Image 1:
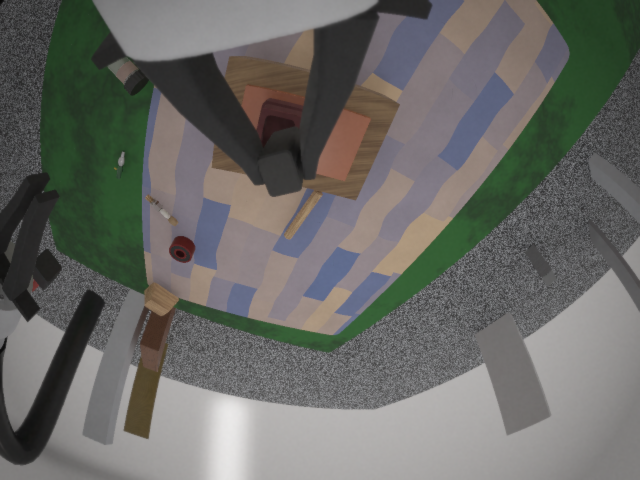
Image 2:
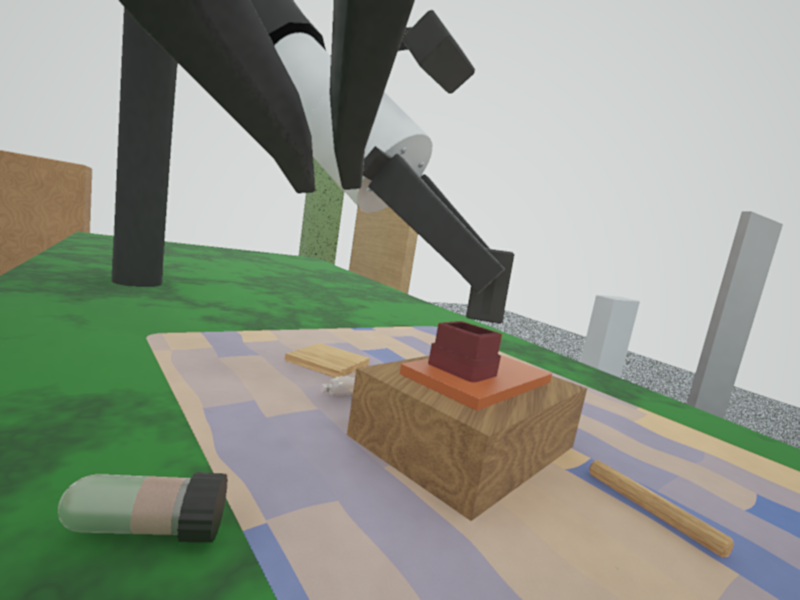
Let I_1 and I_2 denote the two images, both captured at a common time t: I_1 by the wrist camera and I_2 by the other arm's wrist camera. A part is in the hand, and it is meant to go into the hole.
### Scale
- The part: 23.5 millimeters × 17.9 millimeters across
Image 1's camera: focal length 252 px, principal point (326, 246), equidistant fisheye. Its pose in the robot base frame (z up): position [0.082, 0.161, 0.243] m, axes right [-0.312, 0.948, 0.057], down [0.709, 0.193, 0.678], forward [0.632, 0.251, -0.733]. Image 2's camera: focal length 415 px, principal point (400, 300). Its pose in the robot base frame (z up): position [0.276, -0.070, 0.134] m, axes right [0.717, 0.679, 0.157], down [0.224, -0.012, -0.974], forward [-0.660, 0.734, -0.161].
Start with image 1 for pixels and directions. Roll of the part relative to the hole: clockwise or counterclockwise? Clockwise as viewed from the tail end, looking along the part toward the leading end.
Counterclockwise
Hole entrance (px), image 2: (470, 328)

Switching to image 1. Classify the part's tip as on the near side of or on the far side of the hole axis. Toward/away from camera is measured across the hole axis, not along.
Far side

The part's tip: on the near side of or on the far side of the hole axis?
Far side
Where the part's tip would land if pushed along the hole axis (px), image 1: (290, 142)
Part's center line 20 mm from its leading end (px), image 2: (489, 288)
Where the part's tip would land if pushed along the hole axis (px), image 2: (482, 328)
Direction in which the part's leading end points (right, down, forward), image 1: [-0.01, -0.67, 0.74]
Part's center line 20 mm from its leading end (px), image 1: (285, 156)

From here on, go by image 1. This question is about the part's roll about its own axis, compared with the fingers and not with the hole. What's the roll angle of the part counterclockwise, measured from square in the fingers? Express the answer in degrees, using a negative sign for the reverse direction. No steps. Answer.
11
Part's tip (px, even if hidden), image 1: (289, 145)
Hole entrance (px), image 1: (276, 135)

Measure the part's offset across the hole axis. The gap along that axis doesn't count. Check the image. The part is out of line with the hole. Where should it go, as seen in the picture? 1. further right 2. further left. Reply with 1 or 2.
2

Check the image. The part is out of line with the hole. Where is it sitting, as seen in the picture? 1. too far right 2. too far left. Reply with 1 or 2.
1
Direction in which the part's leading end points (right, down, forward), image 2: [-0.12, 0.97, 0.20]
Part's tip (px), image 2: (484, 318)
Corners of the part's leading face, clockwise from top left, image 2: (468, 313), (500, 318), (501, 324), (466, 318)

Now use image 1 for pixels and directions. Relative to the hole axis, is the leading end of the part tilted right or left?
Right
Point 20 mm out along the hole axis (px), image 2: (476, 297)
